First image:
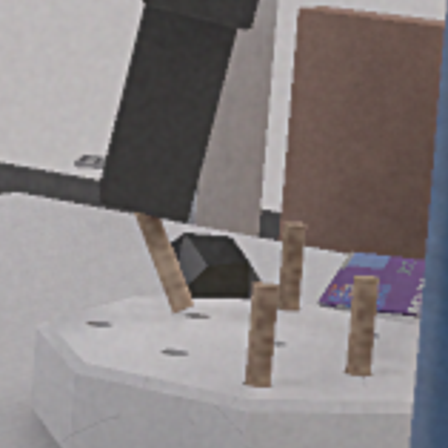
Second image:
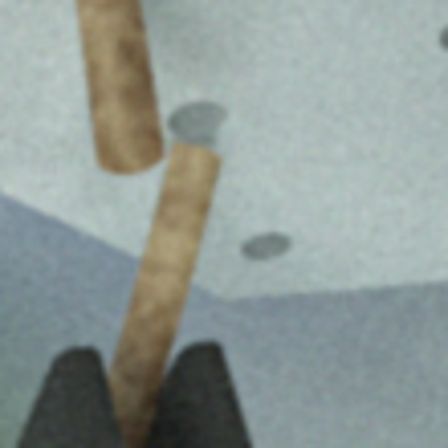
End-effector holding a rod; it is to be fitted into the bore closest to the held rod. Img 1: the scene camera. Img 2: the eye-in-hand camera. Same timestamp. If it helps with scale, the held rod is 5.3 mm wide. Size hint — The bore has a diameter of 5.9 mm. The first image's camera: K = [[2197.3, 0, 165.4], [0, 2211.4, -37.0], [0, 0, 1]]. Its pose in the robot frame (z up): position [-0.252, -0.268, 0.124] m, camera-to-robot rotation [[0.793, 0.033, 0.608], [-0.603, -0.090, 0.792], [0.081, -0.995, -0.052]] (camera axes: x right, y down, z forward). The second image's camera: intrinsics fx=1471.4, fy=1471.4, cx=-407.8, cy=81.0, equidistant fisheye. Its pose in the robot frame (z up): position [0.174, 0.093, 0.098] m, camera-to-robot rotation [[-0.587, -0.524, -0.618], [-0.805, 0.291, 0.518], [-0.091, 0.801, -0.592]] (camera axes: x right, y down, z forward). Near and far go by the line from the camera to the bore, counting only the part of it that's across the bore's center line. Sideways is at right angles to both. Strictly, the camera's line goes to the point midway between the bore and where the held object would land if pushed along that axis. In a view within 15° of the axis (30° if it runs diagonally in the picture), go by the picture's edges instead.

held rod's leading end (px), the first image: [183, 309]
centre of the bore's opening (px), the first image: [197, 316]
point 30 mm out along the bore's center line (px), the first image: [208, 184]
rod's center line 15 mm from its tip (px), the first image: [159, 247]
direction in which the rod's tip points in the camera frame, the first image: [0.37, 0.91, -0.18]
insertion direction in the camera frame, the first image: [-0.08, 1.00, 0.05]
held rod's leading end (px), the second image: [196, 152]
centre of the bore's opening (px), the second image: [197, 119]
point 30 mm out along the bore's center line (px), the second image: [240, 414]
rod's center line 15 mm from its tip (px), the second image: [156, 304]
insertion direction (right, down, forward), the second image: [0.09, -0.80, 0.59]
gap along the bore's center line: 1.4 mm
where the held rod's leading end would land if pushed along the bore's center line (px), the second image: [194, 139]
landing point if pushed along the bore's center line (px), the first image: [183, 315]

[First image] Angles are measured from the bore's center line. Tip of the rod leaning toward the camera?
Yes

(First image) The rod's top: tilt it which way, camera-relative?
Toward the camera.

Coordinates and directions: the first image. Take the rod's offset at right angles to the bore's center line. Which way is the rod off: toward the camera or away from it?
Toward the camera, 1.0 mm.

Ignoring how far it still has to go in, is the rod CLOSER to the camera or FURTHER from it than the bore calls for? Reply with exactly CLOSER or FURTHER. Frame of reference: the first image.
CLOSER

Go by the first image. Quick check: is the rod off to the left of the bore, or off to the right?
It's off to the left.

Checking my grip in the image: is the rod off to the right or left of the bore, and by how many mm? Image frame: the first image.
Left, 3.2 mm

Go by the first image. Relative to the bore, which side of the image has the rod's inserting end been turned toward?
Right

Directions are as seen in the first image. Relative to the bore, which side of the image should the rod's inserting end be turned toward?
Left

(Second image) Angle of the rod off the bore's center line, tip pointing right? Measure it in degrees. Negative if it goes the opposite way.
24
